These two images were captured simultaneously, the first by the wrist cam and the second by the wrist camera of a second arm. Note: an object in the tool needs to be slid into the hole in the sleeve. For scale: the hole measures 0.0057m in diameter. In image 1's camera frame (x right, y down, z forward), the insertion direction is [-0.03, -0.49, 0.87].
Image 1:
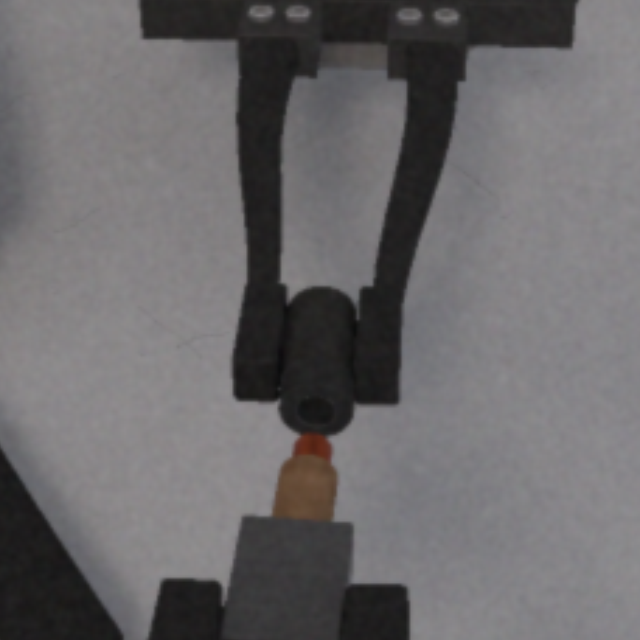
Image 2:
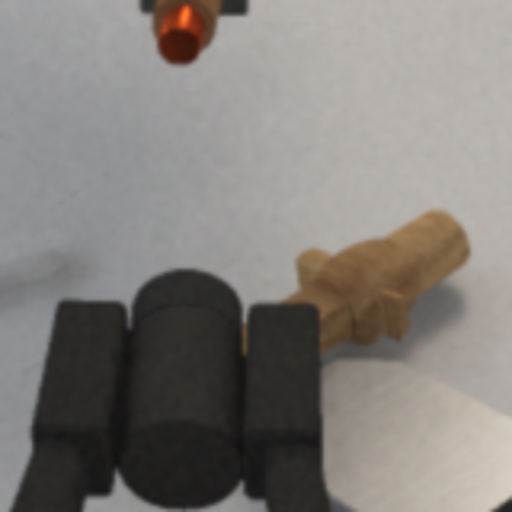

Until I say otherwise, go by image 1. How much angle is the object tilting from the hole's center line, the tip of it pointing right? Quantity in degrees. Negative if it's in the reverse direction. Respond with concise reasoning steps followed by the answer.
Tip at (313,446)
30 mm back along its center line: (284,630)
If it were straight, that would be at (303,631)
The difference has a component of 18.9 px left
At about 9.03 px/mm, that's 18.9 / 9.03 = 2.1 mm
Its tail end leans asin(2.1 / 30) = 4° that way, so its tip points right
So: +4
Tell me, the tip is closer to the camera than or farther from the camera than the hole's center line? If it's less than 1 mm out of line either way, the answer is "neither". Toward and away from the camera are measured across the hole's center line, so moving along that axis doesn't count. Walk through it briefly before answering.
Image 1: tip at (313,446), hole at (316,412)
Image 2: tip at (179,47), hole at (187,311)
Let g be the gap along the axis, d the offset away from image 1's camera, and s the offset to the right in image 1
s ≈ -0.1 mm
In image 1 it looks 4.4 mm out along the axis: 0.68 g + 0.73 d = 4.4
In image 2 it looks 29.1 mm out along the axis: 0.59 g - 0.8 d - 0.11 s = 29.1
Solving: g = 25.4 mm, d = -17.6 mm
So: closer
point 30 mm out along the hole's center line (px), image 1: (308,563)
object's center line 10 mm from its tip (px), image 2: (187,8)
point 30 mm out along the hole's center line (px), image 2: (193,161)
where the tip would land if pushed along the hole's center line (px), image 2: (170,166)
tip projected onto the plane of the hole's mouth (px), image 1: (320,321)
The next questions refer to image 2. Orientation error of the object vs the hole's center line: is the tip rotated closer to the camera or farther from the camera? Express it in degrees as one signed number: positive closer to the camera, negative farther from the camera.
0
